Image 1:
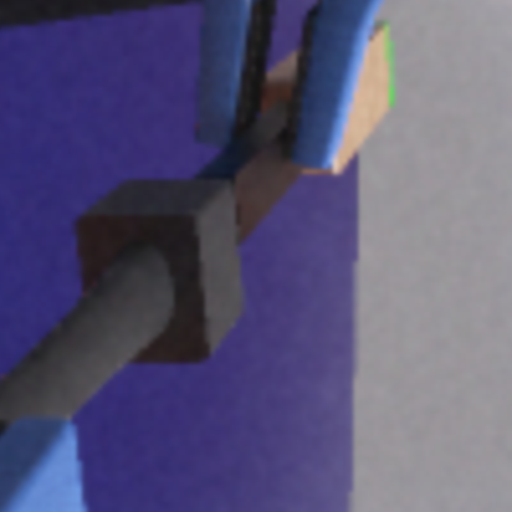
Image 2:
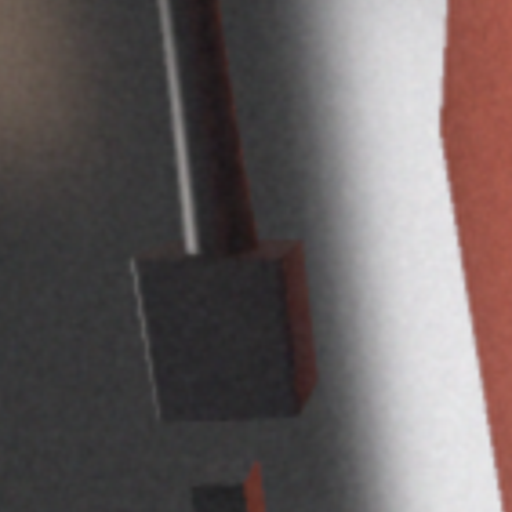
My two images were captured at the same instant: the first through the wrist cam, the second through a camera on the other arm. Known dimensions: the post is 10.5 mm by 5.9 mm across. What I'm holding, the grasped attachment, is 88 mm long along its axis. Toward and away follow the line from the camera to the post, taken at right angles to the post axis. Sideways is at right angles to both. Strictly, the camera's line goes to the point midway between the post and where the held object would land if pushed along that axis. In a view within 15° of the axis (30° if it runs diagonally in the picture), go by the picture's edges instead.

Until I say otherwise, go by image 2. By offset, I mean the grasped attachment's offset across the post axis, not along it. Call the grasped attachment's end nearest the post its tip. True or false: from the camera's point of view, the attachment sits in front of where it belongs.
False

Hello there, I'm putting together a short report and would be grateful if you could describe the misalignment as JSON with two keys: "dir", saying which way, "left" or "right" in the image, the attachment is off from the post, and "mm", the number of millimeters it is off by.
{"dir": "right", "mm": 3.2}

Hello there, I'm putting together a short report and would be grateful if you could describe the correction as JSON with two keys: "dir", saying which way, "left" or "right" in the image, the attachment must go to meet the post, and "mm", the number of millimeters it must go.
{"dir": "left", "mm": 3.2}
